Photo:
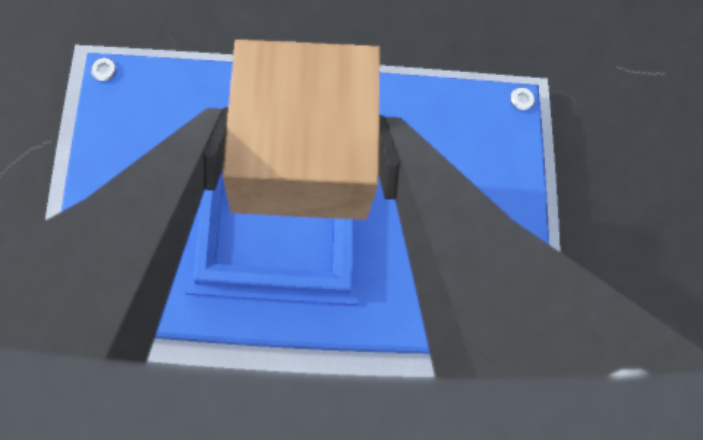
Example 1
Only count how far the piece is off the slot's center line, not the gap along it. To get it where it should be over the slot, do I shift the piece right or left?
left

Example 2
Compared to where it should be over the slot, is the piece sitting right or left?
right

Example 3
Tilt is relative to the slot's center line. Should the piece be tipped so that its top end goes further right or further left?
right

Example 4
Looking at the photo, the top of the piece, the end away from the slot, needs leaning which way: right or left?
right

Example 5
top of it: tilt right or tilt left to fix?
right

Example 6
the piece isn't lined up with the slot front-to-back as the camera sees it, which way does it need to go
forward, toward the camera

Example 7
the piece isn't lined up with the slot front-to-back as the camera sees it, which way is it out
back, away from the camera

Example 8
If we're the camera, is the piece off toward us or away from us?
away from us
